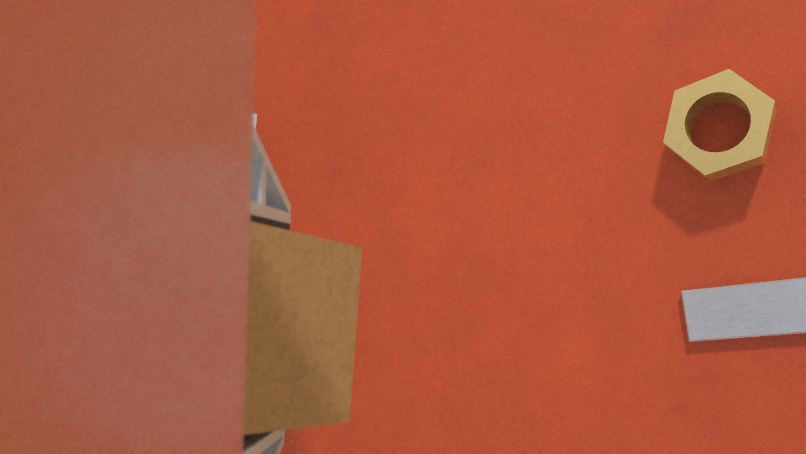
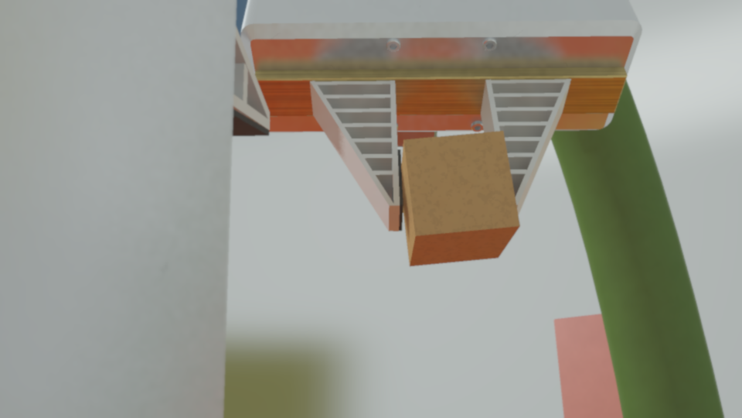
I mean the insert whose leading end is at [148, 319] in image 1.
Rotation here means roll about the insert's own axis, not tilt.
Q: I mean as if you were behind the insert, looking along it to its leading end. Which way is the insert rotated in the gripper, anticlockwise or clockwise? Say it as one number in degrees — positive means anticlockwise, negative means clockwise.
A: -5
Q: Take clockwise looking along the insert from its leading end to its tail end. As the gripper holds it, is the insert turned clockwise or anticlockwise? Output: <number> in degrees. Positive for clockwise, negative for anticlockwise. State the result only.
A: -5
